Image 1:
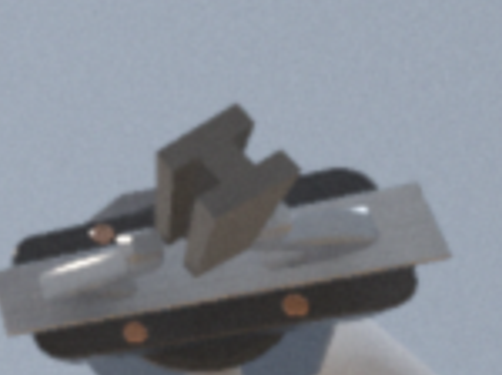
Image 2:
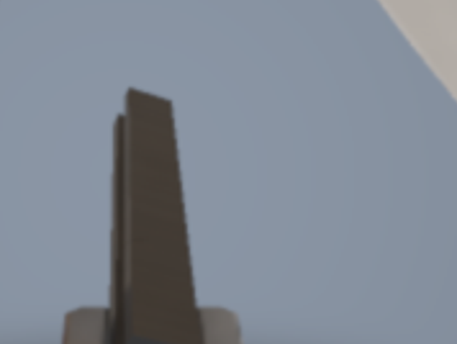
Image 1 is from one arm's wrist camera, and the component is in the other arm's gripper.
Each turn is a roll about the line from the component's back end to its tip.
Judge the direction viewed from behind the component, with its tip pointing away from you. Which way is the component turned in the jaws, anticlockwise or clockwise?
clockwise
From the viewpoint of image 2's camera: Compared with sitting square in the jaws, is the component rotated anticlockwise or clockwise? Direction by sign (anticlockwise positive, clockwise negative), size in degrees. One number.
-20
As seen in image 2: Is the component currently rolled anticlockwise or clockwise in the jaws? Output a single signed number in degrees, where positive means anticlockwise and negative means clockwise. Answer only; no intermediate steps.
-20
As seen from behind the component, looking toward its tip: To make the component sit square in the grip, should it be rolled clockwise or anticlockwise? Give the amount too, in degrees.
anticlockwise, 20°
